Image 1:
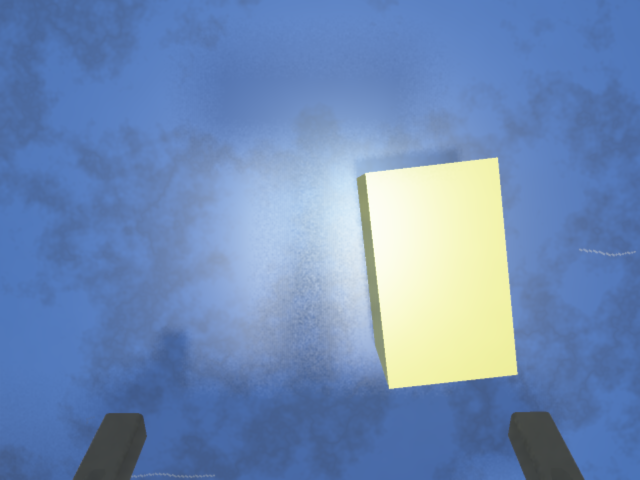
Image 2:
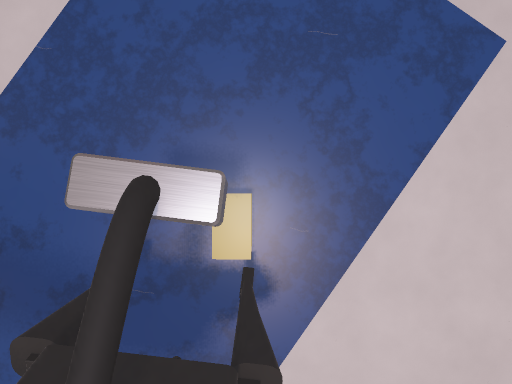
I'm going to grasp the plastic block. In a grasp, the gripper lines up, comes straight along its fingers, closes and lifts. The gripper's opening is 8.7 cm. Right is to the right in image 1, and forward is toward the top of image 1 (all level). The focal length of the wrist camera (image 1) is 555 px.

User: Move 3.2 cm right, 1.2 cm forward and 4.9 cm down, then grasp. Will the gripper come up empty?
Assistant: No.

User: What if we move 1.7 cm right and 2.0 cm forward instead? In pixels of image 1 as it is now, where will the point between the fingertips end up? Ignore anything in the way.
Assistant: (397, 344)

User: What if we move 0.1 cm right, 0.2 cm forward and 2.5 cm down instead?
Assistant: (328, 381)

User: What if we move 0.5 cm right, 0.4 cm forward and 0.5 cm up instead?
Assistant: (349, 418)

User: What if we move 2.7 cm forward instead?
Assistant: (326, 311)

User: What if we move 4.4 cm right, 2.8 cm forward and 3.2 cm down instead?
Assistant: (475, 286)

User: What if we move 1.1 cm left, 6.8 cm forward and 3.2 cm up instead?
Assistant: (266, 120)
